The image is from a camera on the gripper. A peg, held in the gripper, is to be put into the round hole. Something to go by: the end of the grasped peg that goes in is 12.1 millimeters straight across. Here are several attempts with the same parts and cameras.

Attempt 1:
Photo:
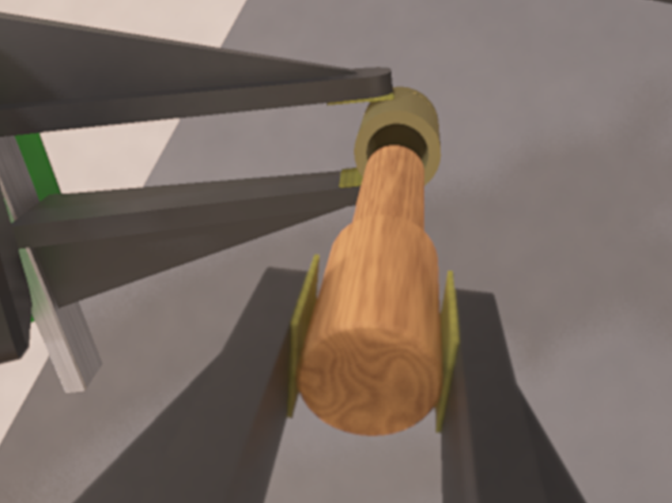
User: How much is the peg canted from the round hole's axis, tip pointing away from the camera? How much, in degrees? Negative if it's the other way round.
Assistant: 0
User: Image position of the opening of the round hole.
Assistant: (397, 153)

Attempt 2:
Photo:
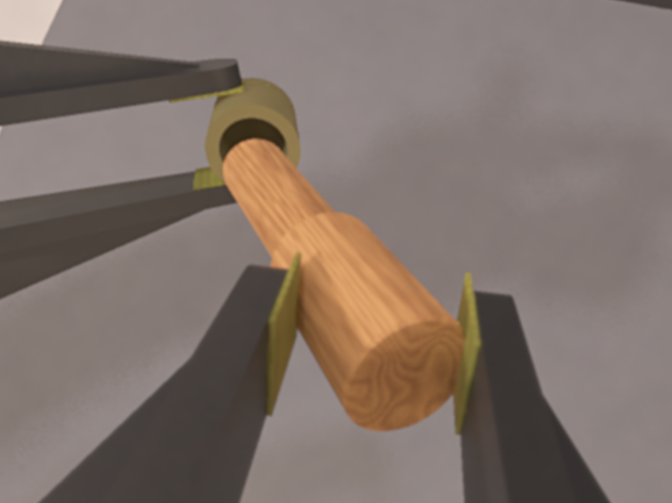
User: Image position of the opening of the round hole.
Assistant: (253, 150)

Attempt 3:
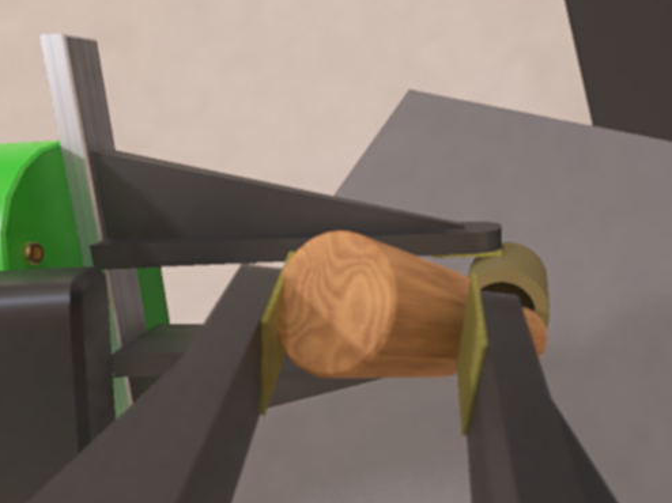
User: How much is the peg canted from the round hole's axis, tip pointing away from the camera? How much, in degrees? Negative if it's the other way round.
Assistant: 23
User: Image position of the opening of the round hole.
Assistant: (502, 313)

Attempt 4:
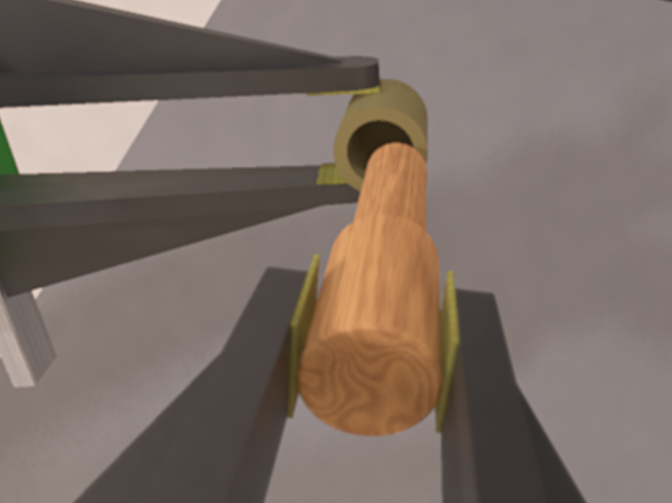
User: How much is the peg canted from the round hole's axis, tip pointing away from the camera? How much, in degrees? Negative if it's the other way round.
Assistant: 1
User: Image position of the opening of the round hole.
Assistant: (380, 153)

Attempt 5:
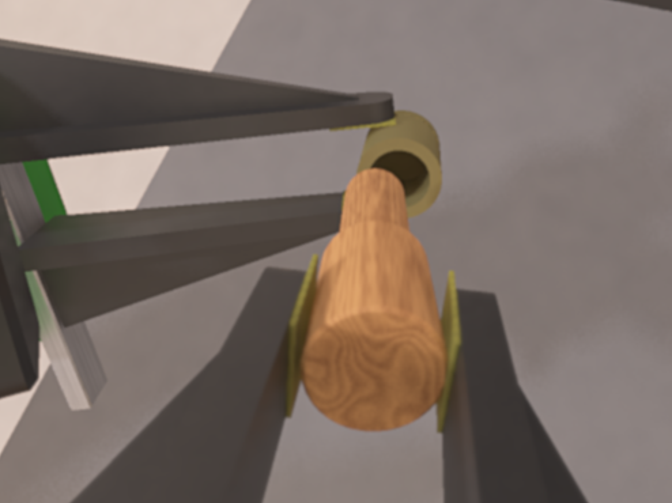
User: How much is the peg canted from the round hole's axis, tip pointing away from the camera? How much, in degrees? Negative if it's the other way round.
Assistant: 6
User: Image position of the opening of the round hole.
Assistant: (399, 179)

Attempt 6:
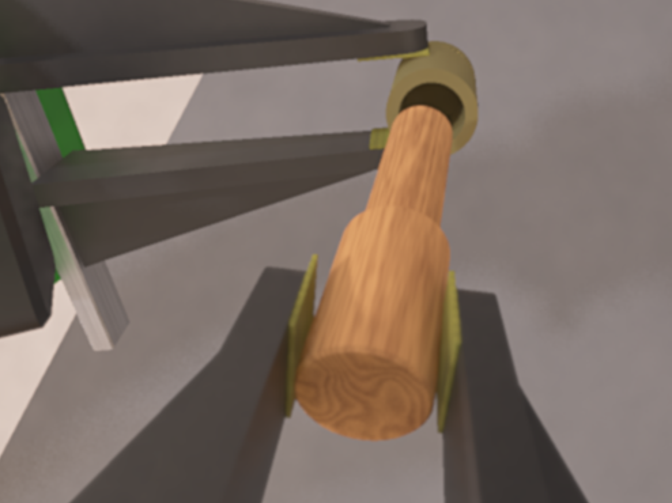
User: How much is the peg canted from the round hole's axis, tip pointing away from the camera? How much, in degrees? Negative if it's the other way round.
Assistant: -6
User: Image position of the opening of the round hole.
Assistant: (431, 115)

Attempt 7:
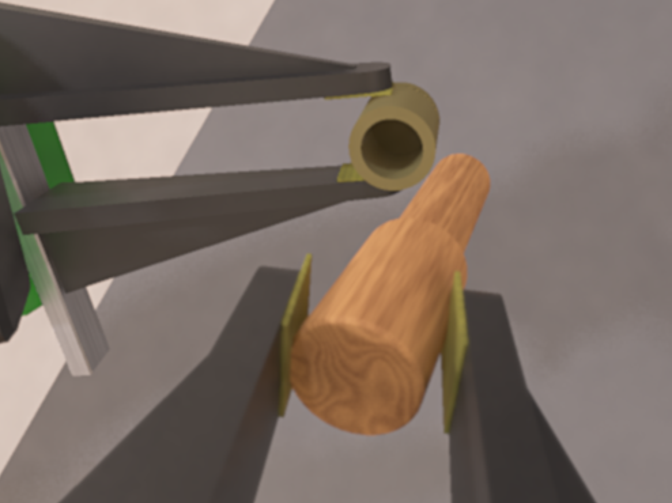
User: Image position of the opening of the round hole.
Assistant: (392, 149)

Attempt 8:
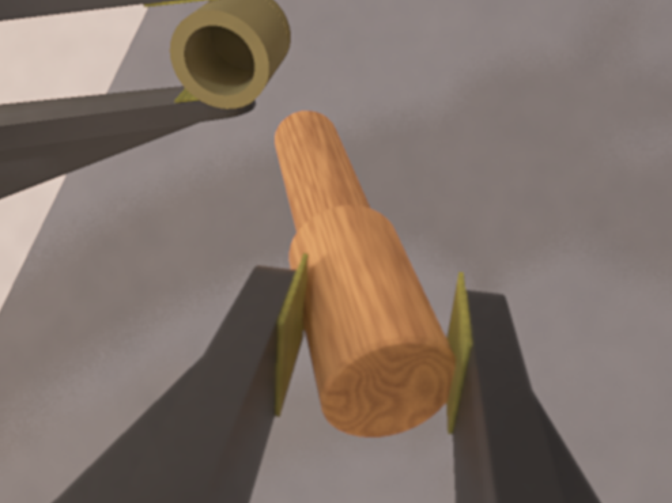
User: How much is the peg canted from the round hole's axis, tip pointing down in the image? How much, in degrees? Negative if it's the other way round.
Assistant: -3
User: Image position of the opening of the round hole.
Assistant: (219, 61)
